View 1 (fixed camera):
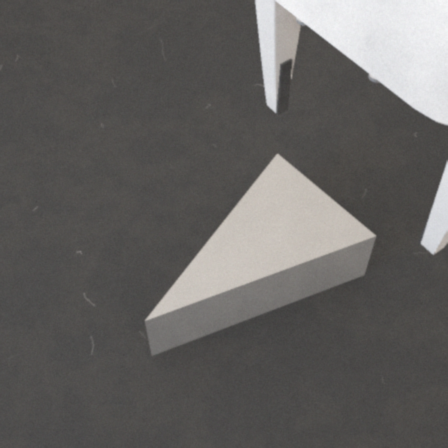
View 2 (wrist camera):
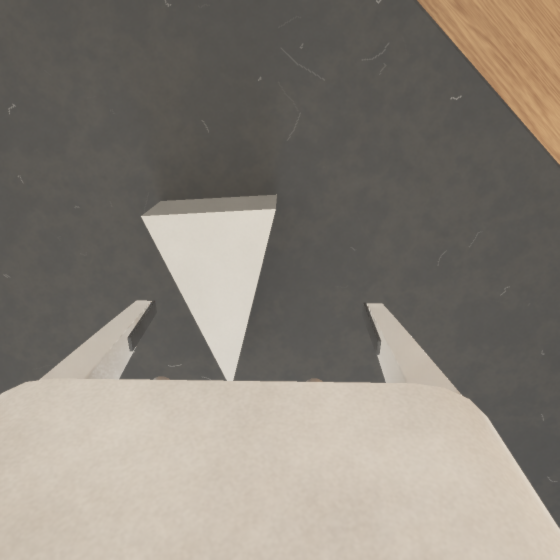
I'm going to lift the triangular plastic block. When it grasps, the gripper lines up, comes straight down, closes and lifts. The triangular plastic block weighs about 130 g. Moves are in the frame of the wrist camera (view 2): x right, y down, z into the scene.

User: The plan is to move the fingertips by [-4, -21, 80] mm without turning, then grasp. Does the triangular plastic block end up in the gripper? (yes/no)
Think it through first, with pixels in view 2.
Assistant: Open fingertips: [190, 263] and [329, 264]
Their height above the table: 16 mm
Way in: a finger hits the triangular plastic block at [181, 280].
Answer: no

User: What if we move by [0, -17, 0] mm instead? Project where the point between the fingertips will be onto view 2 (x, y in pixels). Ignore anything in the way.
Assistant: [259, 265]

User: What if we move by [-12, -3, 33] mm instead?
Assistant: [239, 296]
